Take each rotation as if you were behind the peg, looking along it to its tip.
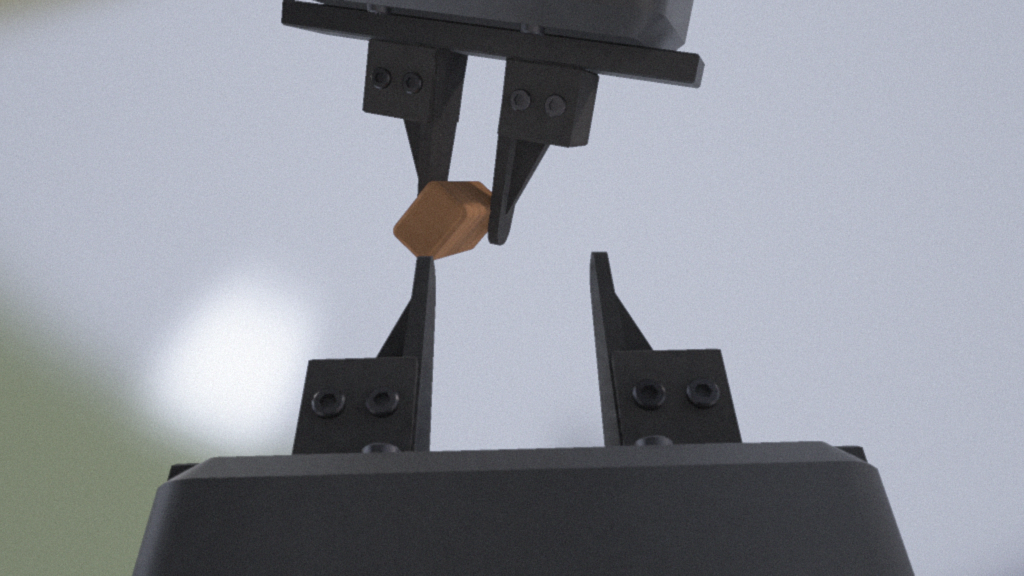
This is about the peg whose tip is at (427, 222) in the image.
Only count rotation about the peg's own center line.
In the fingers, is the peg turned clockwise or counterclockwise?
counterclockwise
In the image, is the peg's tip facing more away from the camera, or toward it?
toward
